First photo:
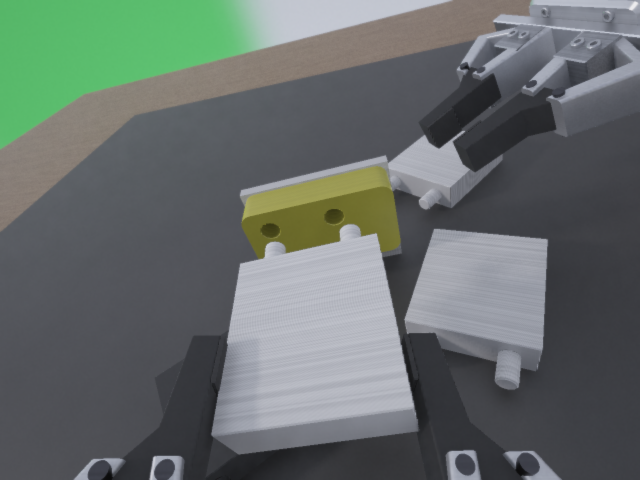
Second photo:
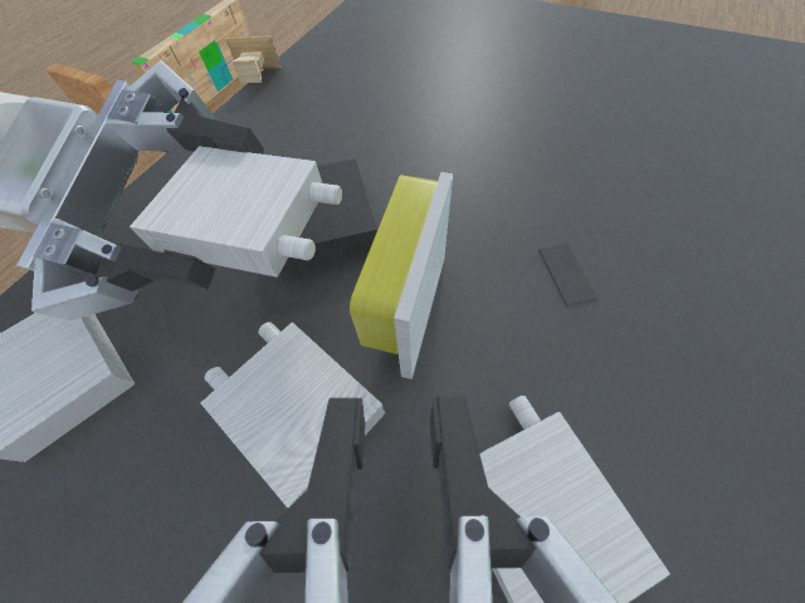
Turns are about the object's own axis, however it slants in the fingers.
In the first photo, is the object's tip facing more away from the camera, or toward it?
Away

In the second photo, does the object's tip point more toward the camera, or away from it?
Toward

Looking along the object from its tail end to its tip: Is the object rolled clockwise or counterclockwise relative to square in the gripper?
Counterclockwise

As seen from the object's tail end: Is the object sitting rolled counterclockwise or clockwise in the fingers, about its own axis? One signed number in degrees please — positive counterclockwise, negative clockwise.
16

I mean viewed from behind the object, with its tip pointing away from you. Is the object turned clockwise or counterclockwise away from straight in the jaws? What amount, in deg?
16 deg counterclockwise
